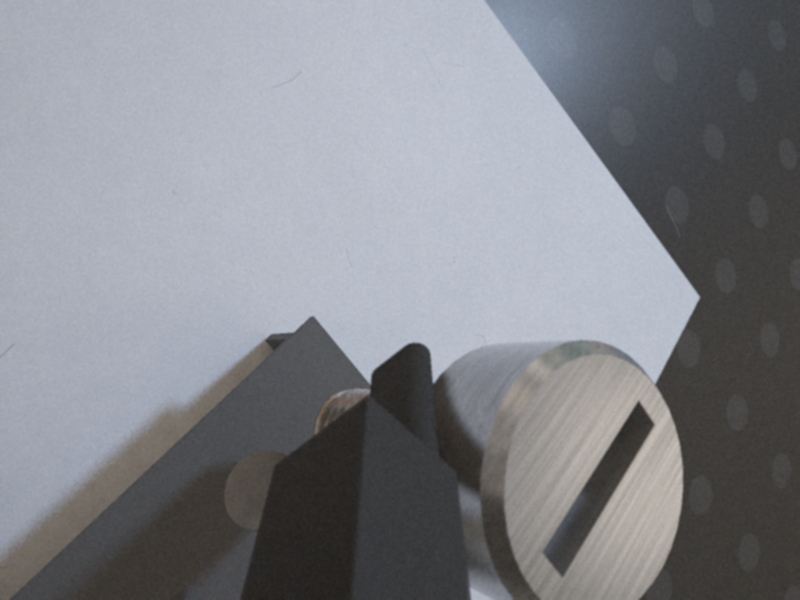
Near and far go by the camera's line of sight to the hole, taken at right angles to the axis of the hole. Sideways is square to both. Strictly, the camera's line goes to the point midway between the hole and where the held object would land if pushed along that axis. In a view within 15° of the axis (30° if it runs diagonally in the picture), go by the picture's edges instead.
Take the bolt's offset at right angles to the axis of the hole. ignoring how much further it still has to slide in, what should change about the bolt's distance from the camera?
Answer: make it closer
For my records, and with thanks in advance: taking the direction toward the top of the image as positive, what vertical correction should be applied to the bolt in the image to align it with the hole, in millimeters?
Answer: -21 mm
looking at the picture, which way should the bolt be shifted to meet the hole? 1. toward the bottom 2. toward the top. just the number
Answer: 1
